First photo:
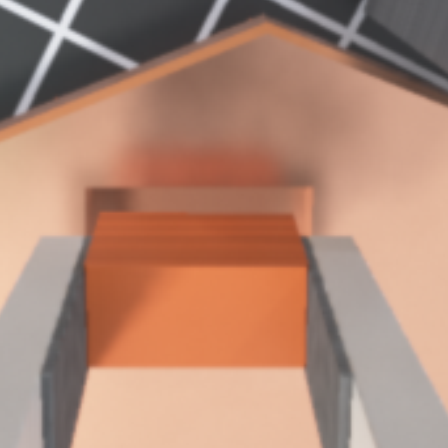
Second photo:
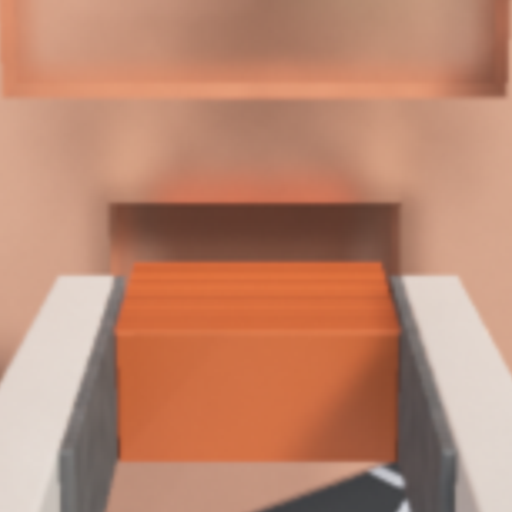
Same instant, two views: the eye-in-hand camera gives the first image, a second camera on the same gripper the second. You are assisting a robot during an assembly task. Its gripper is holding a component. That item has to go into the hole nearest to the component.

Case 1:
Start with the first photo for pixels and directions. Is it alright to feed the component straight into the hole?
Yes. It's lined up and straight, so slide it straight in.
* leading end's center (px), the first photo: (196, 258)
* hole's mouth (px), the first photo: (198, 252)
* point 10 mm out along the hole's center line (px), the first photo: (198, 277)
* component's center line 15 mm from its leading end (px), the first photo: (196, 300)
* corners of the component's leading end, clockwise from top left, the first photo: (100, 212), (293, 212), (291, 303), (101, 303)
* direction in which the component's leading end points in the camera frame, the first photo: [0.00, -0.17, 0.99]
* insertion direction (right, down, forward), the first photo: [0.00, -0.17, 0.98]
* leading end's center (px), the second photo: (257, 320)
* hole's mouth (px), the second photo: (254, 284)
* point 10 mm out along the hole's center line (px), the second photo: (254, 315)
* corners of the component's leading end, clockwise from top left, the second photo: (134, 262), (380, 262), (378, 376), (136, 376)
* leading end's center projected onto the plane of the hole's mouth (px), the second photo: (257, 298)
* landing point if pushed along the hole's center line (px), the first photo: (196, 241)
